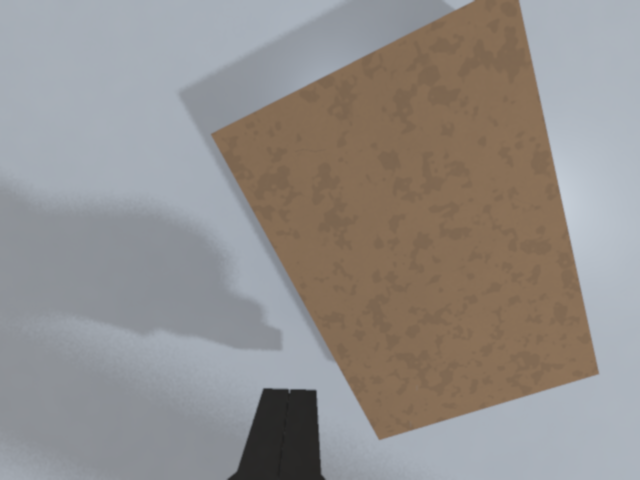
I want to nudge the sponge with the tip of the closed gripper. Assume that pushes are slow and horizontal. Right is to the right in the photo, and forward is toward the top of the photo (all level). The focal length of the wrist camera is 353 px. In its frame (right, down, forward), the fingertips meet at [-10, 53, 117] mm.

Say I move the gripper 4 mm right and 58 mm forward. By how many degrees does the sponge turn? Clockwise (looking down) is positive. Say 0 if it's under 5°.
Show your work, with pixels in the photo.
The push goes from [289, 400] to [297, 237].
In the photo, it goes mostly up.
The center of mass is at [416, 246]. Projected to the push's height, it's at [423, 259].
The push's line passes left of the center of mass.
Pushing up, left of the center of mass, turns it clockwise.
Answer: 14
